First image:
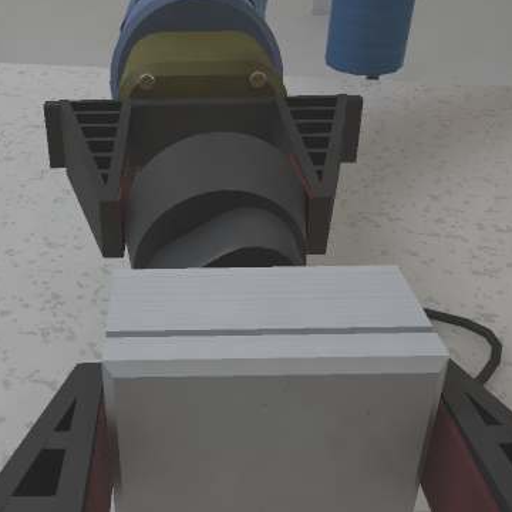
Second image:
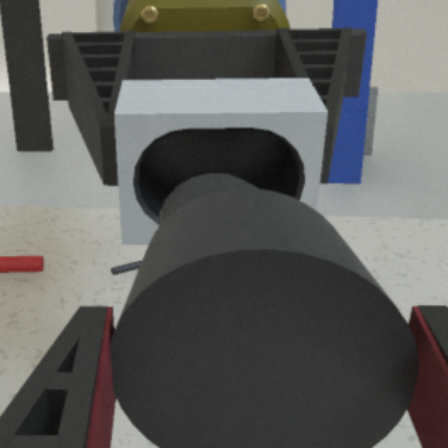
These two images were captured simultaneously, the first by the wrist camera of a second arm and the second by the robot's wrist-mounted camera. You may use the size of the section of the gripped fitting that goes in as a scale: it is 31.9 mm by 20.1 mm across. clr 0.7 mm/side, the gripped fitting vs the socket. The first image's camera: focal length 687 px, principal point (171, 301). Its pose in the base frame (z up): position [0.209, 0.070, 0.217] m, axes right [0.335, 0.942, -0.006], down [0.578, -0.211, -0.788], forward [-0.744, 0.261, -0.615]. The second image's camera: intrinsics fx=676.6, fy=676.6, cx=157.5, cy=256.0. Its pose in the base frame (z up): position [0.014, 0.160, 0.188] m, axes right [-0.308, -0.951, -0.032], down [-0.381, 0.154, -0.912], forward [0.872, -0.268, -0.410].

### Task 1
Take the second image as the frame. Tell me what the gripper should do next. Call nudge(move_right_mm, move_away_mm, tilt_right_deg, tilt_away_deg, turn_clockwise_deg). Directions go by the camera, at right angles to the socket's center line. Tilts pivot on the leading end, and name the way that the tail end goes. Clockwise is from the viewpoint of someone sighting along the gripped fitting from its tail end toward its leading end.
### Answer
nudge(-2.7, -3.3, 0, 0, -31)
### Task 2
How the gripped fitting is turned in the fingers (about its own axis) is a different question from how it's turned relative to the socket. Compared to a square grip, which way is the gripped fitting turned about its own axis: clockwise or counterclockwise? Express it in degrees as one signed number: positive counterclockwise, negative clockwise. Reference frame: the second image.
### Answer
-31
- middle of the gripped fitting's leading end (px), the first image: (224, 308)
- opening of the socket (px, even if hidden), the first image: (251, 349)
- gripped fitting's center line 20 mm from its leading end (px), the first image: (218, 257)
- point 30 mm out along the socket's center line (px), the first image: (236, 260)
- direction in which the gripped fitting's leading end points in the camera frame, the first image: [0.00, 0.52, -0.85]
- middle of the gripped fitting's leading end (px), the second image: (240, 234)
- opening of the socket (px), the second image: (218, 182)
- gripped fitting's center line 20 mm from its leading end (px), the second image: (249, 295)
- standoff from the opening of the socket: 17 mm
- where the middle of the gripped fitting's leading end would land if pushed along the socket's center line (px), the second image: (233, 195)
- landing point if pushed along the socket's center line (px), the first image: (230, 364)
